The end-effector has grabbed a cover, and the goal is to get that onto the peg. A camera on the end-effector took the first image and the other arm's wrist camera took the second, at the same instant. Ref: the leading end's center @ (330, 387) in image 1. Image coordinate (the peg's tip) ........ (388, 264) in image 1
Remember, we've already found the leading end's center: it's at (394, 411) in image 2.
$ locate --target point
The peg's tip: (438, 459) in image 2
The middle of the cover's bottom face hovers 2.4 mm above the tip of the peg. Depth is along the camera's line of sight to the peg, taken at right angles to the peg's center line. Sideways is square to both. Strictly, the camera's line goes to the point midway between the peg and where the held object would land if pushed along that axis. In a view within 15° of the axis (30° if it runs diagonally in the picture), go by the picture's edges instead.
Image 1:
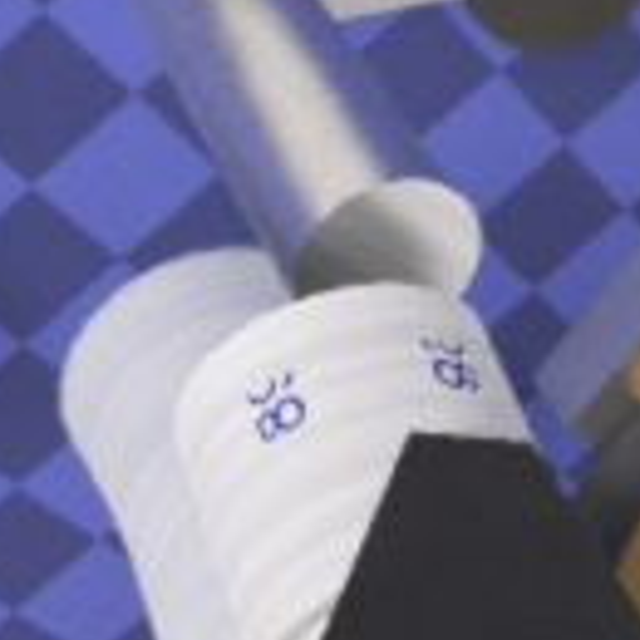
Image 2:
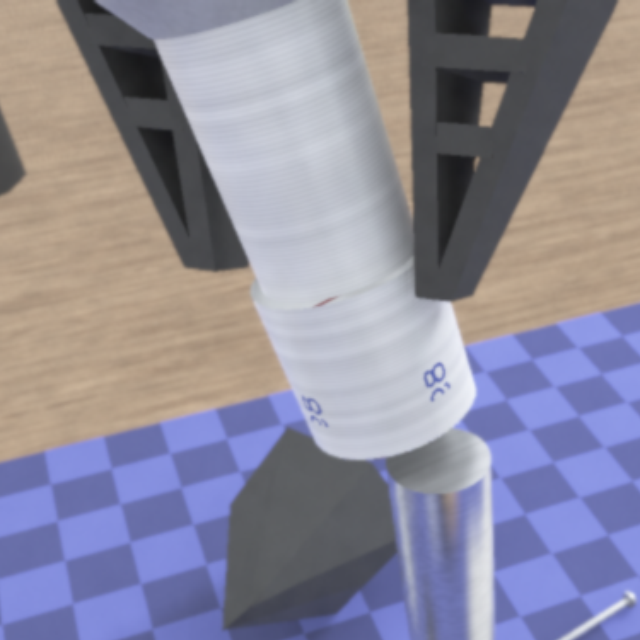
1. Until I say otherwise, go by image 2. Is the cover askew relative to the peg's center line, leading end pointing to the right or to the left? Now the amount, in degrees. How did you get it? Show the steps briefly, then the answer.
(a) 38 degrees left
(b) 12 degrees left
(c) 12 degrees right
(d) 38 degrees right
Leading end at (394, 411)
30 mm back along its center line: (299, 152)
If it were straight, that would be at (364, 154)
The difference has a component of 65.5 px to the left
At about 10.37 px/mm, that's 65.5 / 10.37 = 6.3 mm
Its back end leans asin(6.3 / 30) = 12° that way, so its leading end points to the right
So: c

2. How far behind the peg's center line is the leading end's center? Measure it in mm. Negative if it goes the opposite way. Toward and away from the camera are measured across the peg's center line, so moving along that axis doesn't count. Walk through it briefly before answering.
Image 2: leading end at (394, 411), peg at (438, 459)
Image 1: leading end at (330, 387), peg at (388, 264)
Let g be the gap along the axis, d the offset away from image 2's camera, and s the offset to the right in image 2
s ≈ -4.6 mm
In image 2 it looks 6.0 mm out along the axis: 0.78 g + 0.63 d + 0.02 s = 6.0
In image 1 it looks -7.1 mm across the axis (right is positive): -1.0 d + 0.1 s = -7.1
Solving: g = 2.4 mm, d = 6.6 mm
So: 6.6

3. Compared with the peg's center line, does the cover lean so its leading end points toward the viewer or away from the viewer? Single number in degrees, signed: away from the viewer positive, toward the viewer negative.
-7
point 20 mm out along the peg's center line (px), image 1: (521, 471)
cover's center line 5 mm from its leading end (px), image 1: (355, 451)
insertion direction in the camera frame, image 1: [-0.39, -0.44, 0.81]
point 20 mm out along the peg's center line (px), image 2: (426, 304)
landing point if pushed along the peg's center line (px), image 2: (396, 427)
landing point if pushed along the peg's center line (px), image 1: (317, 363)
